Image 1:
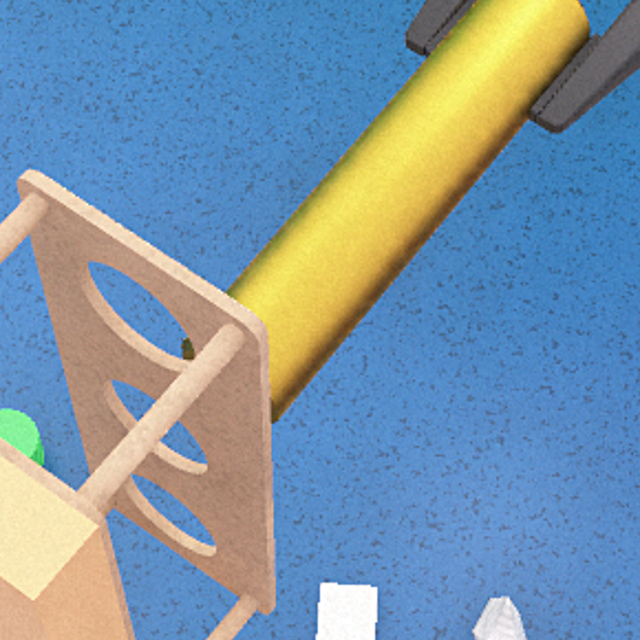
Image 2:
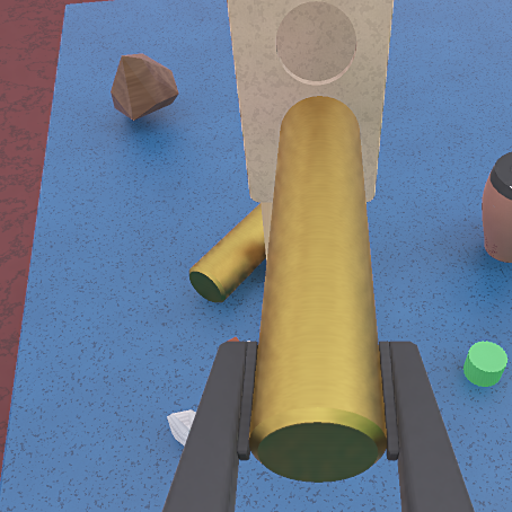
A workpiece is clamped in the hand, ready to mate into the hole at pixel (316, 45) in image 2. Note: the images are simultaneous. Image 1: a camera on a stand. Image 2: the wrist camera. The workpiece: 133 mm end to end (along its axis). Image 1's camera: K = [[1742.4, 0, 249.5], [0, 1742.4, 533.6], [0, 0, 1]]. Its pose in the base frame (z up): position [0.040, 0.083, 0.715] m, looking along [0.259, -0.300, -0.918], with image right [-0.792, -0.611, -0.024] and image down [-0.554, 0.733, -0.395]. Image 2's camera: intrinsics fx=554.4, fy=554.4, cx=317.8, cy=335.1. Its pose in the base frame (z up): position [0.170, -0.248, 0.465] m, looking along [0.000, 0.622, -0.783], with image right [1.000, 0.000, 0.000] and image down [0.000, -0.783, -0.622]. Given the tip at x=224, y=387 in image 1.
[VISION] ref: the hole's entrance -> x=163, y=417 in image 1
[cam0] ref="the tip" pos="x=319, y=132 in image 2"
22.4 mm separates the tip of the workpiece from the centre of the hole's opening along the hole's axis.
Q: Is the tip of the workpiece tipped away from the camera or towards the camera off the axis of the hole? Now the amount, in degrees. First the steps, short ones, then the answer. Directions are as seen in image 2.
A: If it were straight, the workpiece would be seen about 31° from end-on
It's seen about 28° from end-on
Its back end leans 31 - 28 = 3° towards the camera, so its tip points away from the camera
Answer: Away, 3°
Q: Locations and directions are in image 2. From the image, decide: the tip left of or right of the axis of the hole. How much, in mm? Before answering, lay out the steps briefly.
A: Tip at x=319, y=132, hole at x=316, y=45
Gap along the axis ≈ 22.4 mm
Pushed straight in, it lands at x=319, y=100
Its miss has a component of 3.6 px right
Scale that way ≈ 2.64 px/mm
Offset = 3.6 / 2.64 = 1.4 mm
Answer: Right, 1.4 mm
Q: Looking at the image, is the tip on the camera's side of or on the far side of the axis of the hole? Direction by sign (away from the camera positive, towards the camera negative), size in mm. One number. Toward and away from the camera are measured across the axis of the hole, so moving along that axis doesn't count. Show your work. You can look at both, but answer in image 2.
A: Image 2: tip at x=319, y=132, hole at x=316, y=45
Image 1: tip at x=224, y=387, hole at x=163, y=417
Let g be the gap along the axis, d the offset away from image 2's camera, and s the offset to the right in image 2
s ≈ 1.4 mm
In image 2 it looks 28.4 mm out along the axis: 0.41 g + 0.91 d - 0.01 s = 28.4
In image 1 it looks 14.8 mm out along the axis: 0.95 g - 0.3 d - 0.11 s = 14.8
Solving: g = 22.4 mm, d = 21.1 mm
Answer: 21.1
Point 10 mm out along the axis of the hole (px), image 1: x=191, y=385
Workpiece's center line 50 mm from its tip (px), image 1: x=351, y=238
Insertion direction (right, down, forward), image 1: [-0.61, 0.73, -0.30]
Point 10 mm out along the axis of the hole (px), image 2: x=316, y=58
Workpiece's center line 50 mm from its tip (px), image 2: x=319, y=214
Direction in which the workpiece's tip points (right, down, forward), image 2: [0.01, -0.75, 0.66]
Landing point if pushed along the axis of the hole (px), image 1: x=165, y=456
